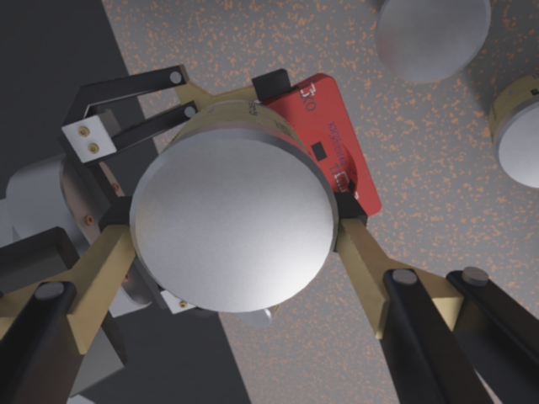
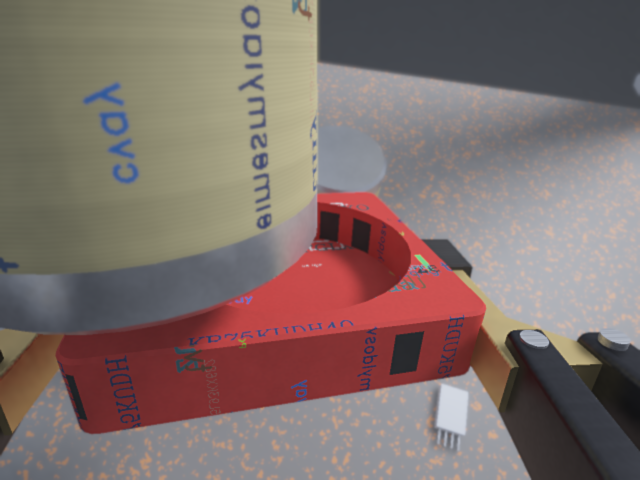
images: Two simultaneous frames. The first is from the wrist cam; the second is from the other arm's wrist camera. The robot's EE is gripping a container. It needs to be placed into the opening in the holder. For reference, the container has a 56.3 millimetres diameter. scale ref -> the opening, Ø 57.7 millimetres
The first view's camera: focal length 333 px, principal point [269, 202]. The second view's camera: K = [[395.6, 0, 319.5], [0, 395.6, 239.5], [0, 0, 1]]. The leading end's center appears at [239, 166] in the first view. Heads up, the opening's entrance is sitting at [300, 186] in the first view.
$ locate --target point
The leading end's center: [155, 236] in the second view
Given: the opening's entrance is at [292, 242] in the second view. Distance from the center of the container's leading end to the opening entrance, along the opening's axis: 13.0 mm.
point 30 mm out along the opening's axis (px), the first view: [311, 215]
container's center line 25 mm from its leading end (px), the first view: [238, 186]
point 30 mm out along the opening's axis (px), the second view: [294, 116]
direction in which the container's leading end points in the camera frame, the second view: [0.00, 0.90, 0.44]
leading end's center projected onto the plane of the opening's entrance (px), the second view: [165, 298]
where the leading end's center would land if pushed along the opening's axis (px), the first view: [239, 156]
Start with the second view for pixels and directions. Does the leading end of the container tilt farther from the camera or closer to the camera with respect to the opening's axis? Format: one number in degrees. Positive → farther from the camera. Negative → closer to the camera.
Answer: -1
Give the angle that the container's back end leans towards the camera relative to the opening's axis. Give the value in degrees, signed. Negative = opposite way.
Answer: -1
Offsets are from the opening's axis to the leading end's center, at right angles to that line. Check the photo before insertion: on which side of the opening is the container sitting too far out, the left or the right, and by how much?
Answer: The left, 27.3 mm
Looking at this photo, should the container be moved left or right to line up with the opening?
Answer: It should be moved right.
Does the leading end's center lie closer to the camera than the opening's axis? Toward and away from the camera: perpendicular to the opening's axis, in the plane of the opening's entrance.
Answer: yes
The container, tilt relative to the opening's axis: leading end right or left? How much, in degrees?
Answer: 2° right
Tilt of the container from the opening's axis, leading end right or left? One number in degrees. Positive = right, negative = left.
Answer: 2
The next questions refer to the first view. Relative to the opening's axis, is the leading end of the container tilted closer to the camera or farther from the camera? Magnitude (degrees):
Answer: 2° farther
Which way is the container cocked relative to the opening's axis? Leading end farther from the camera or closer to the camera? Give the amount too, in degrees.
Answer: 2° farther
